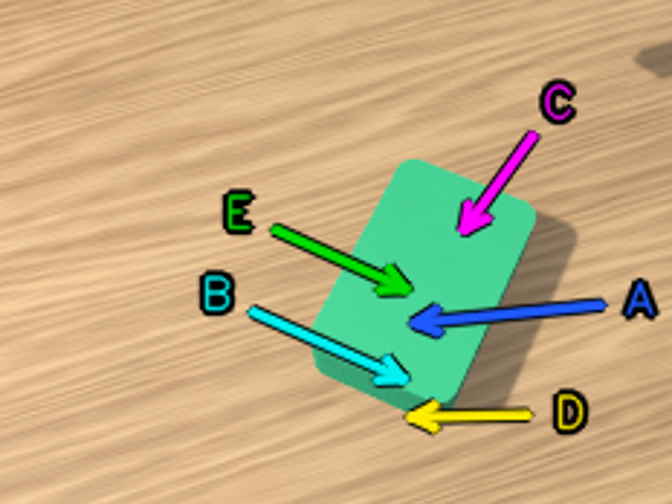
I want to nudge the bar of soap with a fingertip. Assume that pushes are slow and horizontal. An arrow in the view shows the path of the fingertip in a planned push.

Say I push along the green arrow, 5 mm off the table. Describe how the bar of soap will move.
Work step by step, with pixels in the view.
The push goes from (275, 229) to (405, 289).
In the view, it goes mostly right.
The center of mass is at (423, 288). Projected to the push's height, it's at (422, 296).
The push's line passes through the center of mass.
Pushing right, through the center of mass, slides it with almost no turn.
Answer: It slides along with almost no turn.
